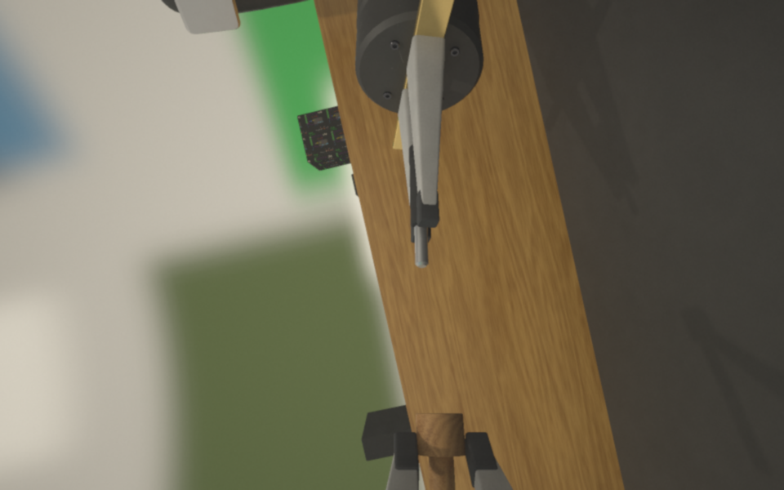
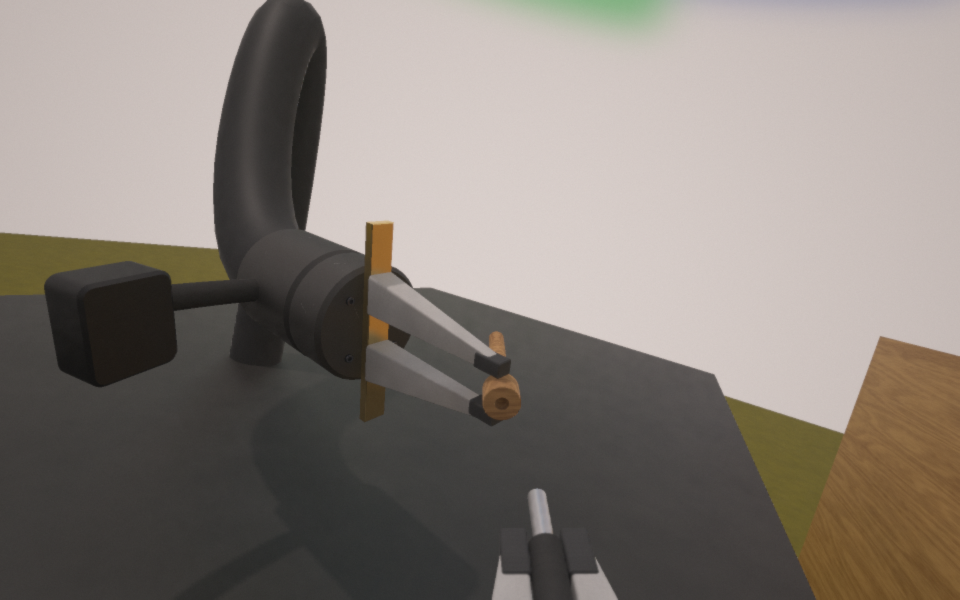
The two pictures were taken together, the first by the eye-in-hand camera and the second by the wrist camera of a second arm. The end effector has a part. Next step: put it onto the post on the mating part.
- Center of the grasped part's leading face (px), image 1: (439, 413)
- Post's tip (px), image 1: (422, 266)
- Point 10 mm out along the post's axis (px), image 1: (422, 288)
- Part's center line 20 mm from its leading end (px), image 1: (442, 478)
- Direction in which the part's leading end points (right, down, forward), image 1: [0.00, -0.92, 0.40]
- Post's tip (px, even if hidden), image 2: (536, 493)
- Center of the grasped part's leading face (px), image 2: (501, 403)
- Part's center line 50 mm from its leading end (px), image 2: (497, 354)
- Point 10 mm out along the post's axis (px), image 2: (533, 472)
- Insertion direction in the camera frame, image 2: [0.00, 0.32, -0.95]
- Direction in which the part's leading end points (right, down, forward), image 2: [0.00, 0.32, -0.95]
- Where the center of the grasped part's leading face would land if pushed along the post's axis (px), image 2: (510, 501)
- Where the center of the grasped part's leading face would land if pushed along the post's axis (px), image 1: (432, 259)

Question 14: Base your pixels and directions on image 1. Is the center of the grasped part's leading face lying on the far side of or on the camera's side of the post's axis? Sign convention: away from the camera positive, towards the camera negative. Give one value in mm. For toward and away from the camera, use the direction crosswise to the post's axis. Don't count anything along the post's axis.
-7.3

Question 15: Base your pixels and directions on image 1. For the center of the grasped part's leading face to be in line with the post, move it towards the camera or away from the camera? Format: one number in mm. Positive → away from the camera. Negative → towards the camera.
+7.3

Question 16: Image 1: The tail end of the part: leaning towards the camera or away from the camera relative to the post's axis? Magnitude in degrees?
0°

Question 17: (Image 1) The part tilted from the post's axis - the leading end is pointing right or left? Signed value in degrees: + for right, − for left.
0
